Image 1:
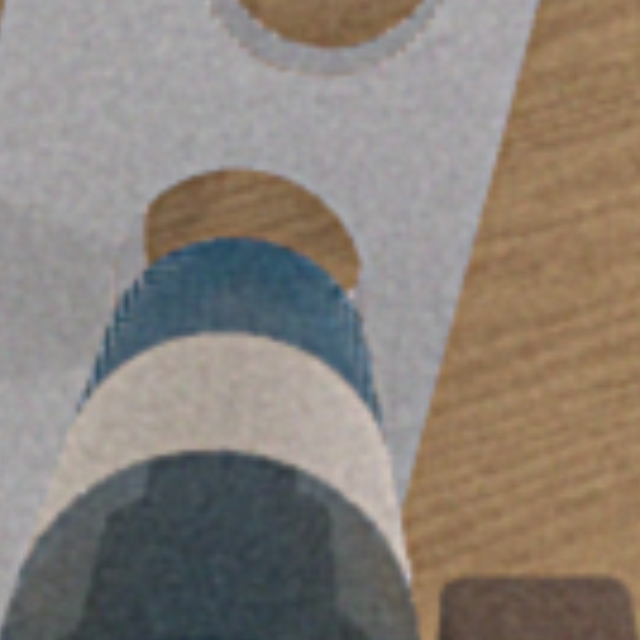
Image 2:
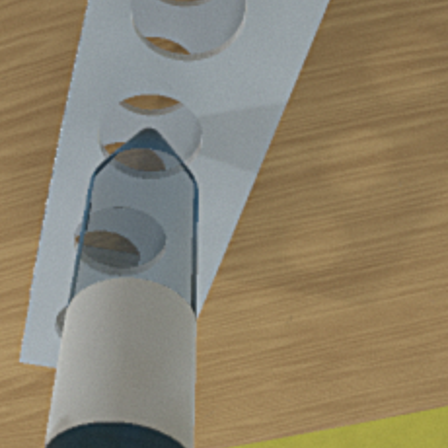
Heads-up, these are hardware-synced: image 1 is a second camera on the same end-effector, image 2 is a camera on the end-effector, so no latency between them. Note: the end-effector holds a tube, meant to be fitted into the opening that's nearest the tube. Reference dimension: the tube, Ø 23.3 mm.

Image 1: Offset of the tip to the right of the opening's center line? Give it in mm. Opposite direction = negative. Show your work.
Tip at (239, 317), opening at (238, 293)
Gap along the axis ≈ 2.5 mm
Pushed straight in, it lands at (241, 311)
Its miss has a component of 2.5 px to the right
Scale that way ≈ 10.35 px/mm
Offset = 2.5 / 10.35 = 0.2 mm
=> 0.2

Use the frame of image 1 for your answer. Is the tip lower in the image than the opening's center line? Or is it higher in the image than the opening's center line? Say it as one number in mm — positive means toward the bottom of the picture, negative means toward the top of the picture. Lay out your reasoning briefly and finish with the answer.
Tip at (239, 317), opening at (238, 293)
Gap along the axis ≈ 2.5 mm
Pushed straight in, it lands at (241, 311)
Its miss has a component of 18.0 px toward the bottom of the picture
Scale that way ≈ 10.06 px/mm
Offset = 18.0 / 10.06 = 1.8 mm
=> 1.8

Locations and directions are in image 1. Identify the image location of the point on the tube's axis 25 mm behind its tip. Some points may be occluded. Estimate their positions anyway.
(234, 379)

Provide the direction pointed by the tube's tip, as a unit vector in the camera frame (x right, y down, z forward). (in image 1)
[-0.04, -0.24, 0.97]

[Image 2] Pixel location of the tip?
(149, 138)

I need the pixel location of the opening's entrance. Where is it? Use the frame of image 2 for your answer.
(150, 138)

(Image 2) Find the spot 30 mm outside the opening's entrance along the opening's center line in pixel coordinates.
(148, 219)

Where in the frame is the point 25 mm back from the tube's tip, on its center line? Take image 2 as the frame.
(142, 205)

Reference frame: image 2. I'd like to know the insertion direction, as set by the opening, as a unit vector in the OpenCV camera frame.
[0.00, -0.79, 0.62]

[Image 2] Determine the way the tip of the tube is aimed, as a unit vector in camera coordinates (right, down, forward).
[0.04, -0.78, 0.62]

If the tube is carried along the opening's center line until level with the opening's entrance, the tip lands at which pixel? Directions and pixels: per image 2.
(149, 132)

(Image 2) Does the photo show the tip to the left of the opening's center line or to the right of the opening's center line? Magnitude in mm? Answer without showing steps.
0.3 mm left

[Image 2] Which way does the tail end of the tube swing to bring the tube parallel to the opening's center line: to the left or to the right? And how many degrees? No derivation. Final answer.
2° right
